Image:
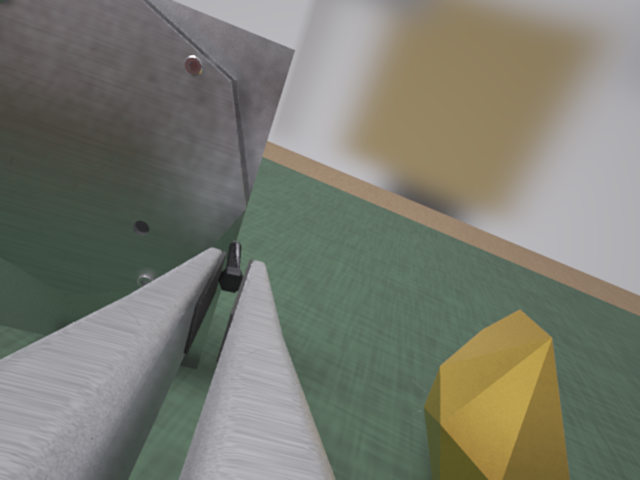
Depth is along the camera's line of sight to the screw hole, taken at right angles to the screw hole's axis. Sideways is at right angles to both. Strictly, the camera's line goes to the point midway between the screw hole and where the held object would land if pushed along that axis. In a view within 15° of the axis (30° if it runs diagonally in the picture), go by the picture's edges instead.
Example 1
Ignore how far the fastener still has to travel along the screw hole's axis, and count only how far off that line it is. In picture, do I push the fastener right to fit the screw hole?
No

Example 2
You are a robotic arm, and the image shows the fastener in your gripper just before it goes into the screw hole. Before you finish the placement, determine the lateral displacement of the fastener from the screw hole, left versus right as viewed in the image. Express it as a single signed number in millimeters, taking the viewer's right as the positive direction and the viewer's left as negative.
+34.5 mm

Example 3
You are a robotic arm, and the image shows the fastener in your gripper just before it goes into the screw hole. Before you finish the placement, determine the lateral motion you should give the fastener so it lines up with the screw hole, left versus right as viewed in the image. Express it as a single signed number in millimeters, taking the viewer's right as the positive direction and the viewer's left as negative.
-34.5 mm

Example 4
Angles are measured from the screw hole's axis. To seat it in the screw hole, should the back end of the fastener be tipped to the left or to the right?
left

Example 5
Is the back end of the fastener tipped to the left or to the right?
right
